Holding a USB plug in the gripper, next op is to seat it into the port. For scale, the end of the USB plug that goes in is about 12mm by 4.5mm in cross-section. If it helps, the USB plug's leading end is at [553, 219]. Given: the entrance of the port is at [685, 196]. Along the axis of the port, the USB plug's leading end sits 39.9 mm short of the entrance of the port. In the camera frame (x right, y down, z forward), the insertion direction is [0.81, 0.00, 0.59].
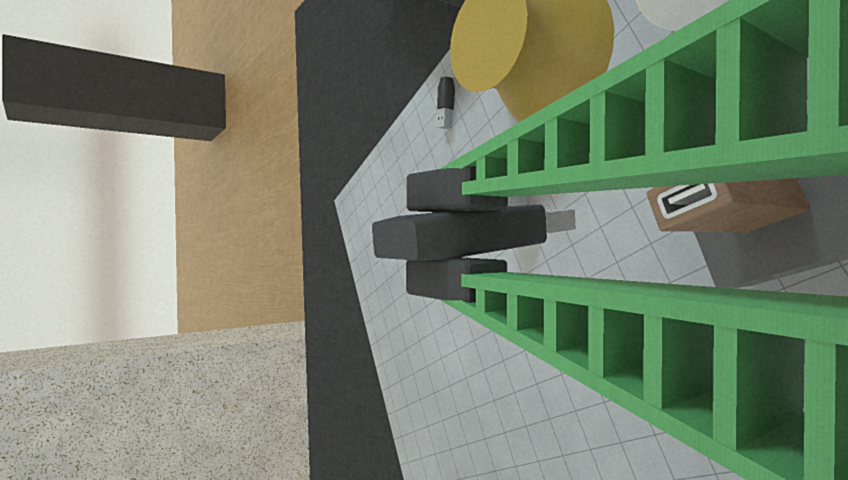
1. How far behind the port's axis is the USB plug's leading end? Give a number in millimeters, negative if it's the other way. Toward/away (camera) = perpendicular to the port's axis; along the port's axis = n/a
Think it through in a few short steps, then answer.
Tip at [553, 219], port at [685, 196]
Gap along the axis ≈ 39.9 mm
Pushed straight in, it lands at [649, 222]
Its miss has a component of 33.8 px away from the viewer
Scale that way ≈ 3.68 px/mm
Offset = 33.8 / 3.68 = 9.2 mm
Final answer: 9.2
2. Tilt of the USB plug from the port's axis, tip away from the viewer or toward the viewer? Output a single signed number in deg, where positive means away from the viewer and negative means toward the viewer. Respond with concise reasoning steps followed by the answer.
Tip at [553, 219]
30 mm back along its center line: [454, 232]
If it were straight, that would be at [450, 216]
The difference has a component of 4.8 px toward the viewer
At about 3.37 px/mm, that's 4.8 / 3.37 = 1.4 mm
Its rear end leans asin(1.4 / 30) = 3° that way, so its tip points away from the viewer
Final answer: 3
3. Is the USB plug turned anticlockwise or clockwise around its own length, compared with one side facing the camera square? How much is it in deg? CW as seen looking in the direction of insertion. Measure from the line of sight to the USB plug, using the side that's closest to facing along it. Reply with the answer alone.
5° clockwise
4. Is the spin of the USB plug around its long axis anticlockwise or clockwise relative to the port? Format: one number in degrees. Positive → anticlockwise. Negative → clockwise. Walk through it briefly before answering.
Across its tip, its midline runs from [552, 209] to [553, 229]
Matched to the port, that would run from [549, 210] to [556, 229]
So it's rolled about 21° clockwise
Final answer: -21
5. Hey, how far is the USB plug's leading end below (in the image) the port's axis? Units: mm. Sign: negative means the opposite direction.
7.3
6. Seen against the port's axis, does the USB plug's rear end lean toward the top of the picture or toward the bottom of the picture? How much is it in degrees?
5° down
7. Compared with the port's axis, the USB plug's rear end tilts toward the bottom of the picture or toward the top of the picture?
down
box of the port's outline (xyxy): [661, 177, 712, 214]
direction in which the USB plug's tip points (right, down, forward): [0.78, -0.10, 0.62]
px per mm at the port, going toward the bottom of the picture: 3.9
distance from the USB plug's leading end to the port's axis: 11.8 mm
